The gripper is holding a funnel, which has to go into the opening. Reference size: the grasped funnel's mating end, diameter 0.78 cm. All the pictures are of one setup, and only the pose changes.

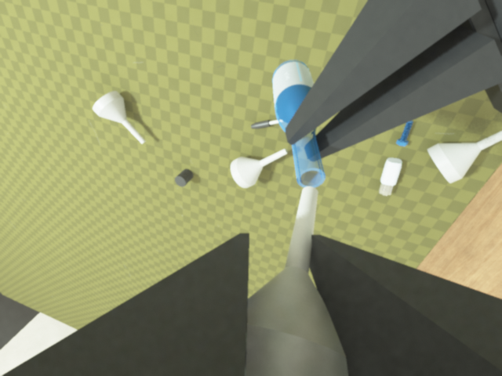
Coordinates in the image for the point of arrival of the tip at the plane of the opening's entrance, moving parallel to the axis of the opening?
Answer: (307, 175)

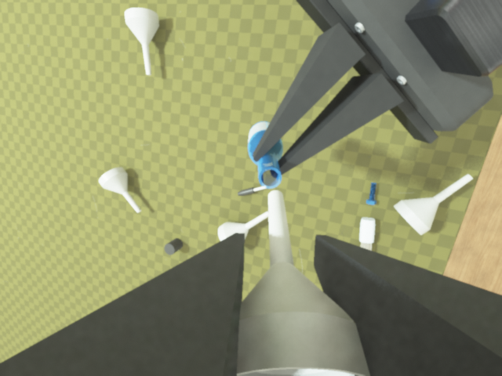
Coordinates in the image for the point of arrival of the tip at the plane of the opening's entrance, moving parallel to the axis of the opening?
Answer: (271, 171)

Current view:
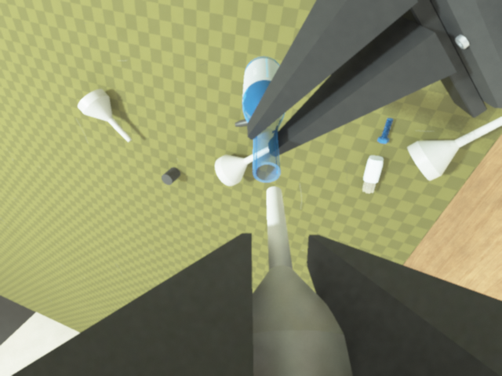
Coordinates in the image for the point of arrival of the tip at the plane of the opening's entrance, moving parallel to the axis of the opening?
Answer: (273, 174)
